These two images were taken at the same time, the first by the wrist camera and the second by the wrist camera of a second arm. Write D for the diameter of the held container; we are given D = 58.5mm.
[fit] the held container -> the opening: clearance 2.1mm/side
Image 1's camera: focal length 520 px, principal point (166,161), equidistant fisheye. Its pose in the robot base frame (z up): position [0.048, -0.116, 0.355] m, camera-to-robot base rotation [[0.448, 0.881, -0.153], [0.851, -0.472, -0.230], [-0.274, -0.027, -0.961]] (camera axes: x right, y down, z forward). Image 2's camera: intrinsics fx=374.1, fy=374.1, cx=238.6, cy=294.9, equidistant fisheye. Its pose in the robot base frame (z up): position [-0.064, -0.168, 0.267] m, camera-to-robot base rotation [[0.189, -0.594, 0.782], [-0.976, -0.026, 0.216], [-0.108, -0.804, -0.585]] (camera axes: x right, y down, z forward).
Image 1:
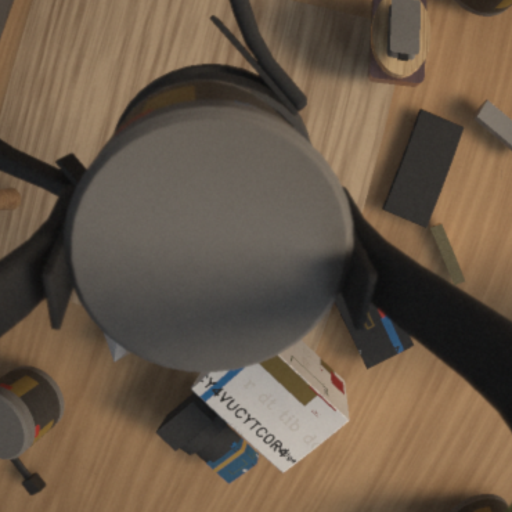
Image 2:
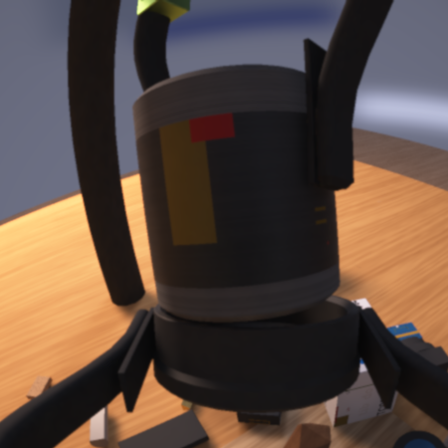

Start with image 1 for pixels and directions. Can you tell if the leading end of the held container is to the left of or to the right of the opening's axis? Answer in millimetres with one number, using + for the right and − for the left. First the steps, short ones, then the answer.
Leading end at (202,173), opening at (212,188)
Gap along the axis ≈ 5.3 mm
Pushed straight in, it lands at (202,166)
Its miss has a component of 8.8 px to the left
Scale that way ≈ 3.1 px/mm
Offset = 8.8 / 3.1 = 2.8 mm
Final answer: -2.8
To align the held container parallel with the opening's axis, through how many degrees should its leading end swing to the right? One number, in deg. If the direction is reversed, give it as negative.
1
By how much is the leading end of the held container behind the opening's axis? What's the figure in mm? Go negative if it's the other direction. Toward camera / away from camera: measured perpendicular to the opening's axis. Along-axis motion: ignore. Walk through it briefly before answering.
Image 1: leading end at (202,173), opening at (212,188)
Image 2: leading end at (249,292), opening at (256,303)
Let g be the gap along the axis, d the offset away from image 1's camera, and s the offset to the right in image 1
s ≈ -2.8 mm
In image 1 it looks -5.2 mm out along the axis: 0.43 g + 0.9 d + 0.02 s = -5.2
In image 2 it looks 3.6 mm out along the axis: 0.98 g + 0.15 d + 0.11 s = 3.6
Solving: g = 5.2 mm, d = -8.2 mm
Final answer: -8.2
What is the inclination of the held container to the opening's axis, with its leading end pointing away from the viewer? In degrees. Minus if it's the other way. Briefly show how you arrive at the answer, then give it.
If it were straight, the held container would be seen about 24° from end-on
It's seen about 15° from end-on
Its tail end leans 24 - 15 = 9° toward the viewer, so its leading end points away from the viewer
Final answer: 9
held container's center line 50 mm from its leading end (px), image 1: (207,232)
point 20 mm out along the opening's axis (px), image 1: (215,217)
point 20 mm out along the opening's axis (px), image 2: (256,245)
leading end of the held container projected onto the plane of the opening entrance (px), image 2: (249,308)
